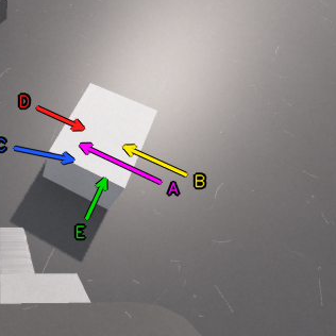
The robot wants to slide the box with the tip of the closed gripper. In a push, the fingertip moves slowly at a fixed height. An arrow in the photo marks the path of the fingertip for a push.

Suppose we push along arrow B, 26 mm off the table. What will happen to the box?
It slides along with almost no turn.
